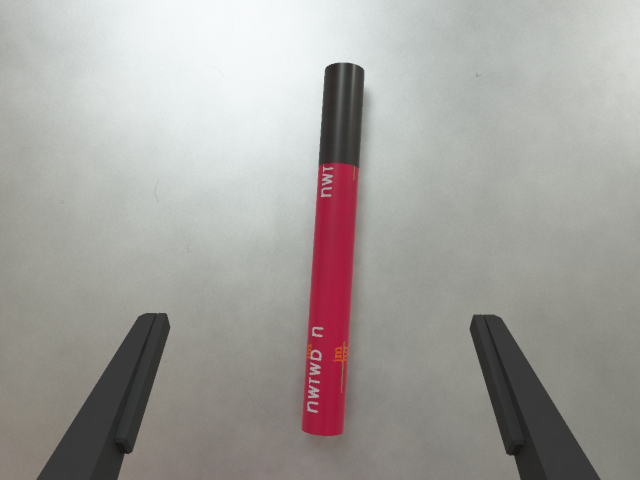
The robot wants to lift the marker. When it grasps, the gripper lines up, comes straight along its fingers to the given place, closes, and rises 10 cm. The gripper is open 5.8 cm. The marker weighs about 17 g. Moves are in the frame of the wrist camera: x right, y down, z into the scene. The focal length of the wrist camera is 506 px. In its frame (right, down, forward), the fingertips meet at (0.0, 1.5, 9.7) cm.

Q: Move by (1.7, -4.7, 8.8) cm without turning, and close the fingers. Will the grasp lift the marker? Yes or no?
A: No

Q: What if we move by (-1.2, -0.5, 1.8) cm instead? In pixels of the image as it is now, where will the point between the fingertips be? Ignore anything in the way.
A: (268, 285)

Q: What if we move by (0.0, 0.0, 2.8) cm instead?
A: (319, 302)

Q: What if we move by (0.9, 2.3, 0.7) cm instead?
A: (364, 427)

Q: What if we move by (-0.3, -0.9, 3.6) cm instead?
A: (307, 265)

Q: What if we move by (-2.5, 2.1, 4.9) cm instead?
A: (234, 366)

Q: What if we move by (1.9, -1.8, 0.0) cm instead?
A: (417, 227)

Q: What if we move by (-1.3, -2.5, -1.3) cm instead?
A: (244, 183)

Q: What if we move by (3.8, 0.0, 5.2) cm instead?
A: (448, 291)
